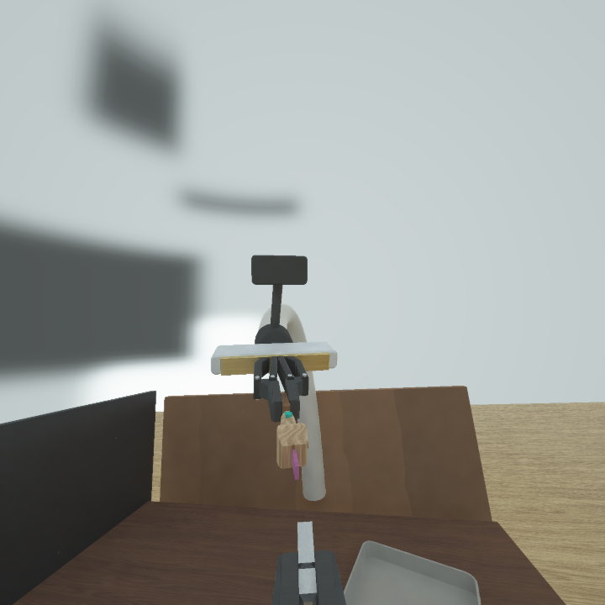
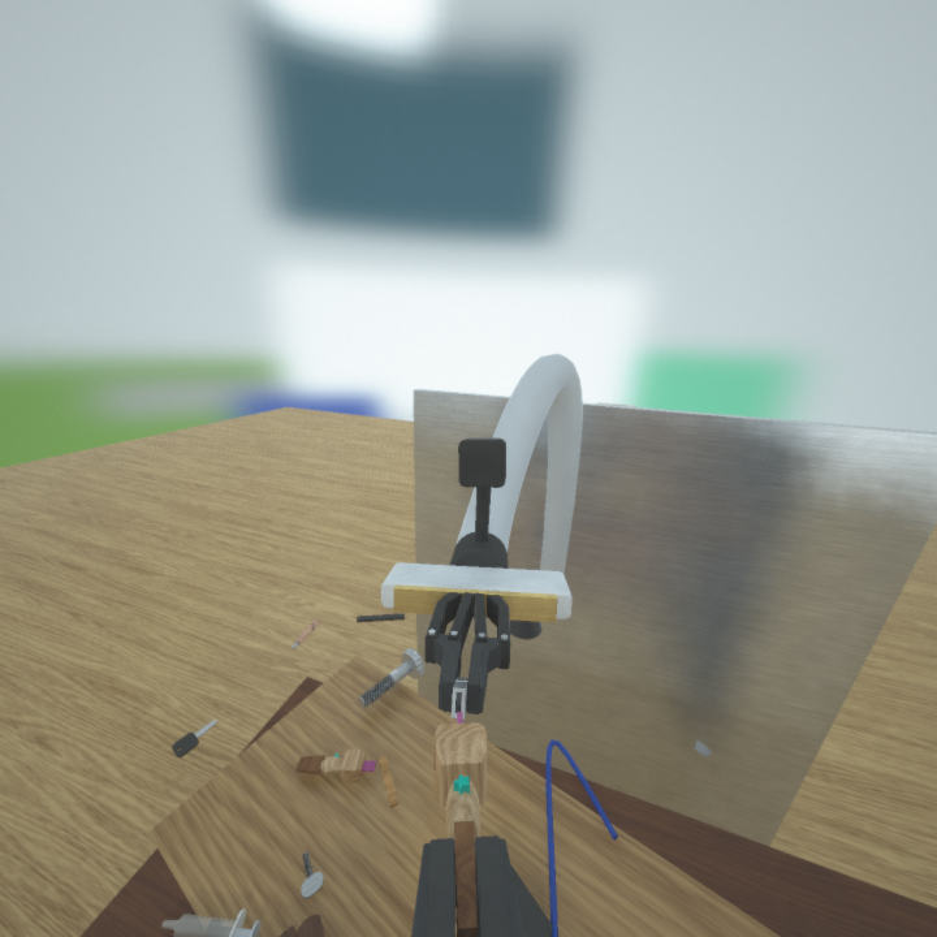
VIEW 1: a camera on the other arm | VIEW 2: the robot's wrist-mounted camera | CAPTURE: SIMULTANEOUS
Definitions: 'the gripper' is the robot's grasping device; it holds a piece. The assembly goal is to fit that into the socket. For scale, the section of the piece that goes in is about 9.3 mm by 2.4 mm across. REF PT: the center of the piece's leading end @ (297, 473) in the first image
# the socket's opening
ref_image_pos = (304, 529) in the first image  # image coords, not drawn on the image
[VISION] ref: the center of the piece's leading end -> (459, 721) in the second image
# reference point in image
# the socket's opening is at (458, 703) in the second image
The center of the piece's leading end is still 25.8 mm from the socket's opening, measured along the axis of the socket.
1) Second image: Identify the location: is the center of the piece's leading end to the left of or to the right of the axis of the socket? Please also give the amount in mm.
2.9 mm right
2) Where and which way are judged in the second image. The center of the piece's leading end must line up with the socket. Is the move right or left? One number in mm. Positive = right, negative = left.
-2.9
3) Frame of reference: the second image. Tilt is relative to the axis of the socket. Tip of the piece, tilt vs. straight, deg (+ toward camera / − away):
14°
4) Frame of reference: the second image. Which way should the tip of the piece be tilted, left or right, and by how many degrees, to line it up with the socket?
Right, 11 degrees
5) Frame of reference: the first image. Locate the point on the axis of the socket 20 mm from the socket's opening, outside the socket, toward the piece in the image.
(302, 483)
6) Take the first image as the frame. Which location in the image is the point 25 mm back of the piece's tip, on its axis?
(291, 442)
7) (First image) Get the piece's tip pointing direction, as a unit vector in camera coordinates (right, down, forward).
[0.17, 0.14, -0.97]
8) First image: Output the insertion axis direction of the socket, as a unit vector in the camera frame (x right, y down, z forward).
[0.05, 0.42, -0.91]
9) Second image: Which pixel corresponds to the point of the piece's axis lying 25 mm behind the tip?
(461, 765)
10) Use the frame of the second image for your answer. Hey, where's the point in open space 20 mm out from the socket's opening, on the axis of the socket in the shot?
(454, 716)
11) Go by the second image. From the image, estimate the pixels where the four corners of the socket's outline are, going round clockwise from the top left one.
(456, 692), (461, 692), (460, 713), (455, 713)
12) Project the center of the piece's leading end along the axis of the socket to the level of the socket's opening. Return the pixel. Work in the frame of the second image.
(464, 703)
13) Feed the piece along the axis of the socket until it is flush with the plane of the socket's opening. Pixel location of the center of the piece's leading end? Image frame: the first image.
(298, 529)
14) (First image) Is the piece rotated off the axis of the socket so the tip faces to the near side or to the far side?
Near side
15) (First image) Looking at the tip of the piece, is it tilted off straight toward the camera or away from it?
Toward
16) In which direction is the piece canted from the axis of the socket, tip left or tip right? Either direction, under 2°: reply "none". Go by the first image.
Right
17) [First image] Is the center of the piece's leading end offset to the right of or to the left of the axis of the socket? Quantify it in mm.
3.0 mm left
